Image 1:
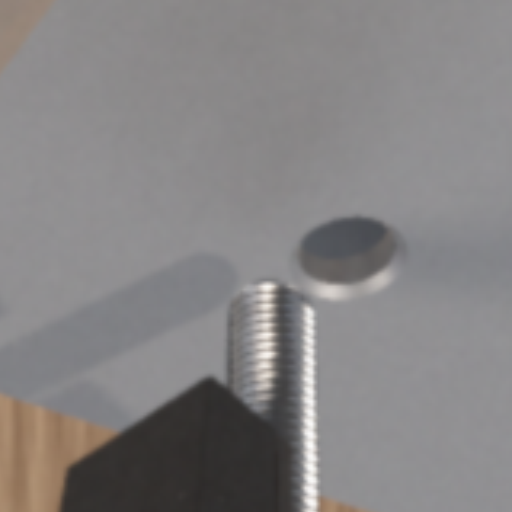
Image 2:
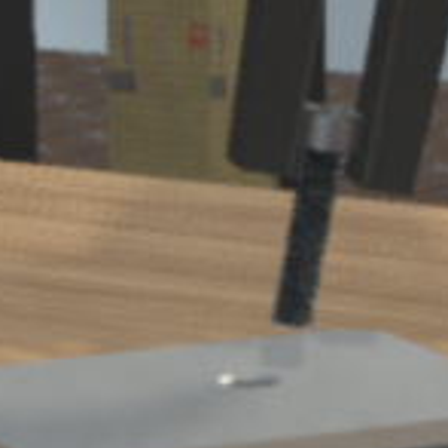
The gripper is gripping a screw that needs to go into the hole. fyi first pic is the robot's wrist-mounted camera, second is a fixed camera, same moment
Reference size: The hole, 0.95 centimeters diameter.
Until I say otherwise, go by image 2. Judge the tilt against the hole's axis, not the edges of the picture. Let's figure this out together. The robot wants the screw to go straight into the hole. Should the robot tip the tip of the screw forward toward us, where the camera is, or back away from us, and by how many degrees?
Back away from us, 2 degrees.
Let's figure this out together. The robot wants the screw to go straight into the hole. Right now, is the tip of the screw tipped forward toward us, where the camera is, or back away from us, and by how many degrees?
Forward toward us, 2 degrees.
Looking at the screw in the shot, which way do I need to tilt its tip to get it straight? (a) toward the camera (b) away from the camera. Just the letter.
b
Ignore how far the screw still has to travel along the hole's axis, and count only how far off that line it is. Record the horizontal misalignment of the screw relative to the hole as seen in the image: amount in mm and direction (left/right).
7 mm right
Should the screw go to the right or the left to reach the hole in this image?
The left
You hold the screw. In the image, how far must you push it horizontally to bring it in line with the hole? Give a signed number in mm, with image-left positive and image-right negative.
+7 mm
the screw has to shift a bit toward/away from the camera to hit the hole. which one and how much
toward, 6 mm
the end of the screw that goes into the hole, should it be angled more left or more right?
right
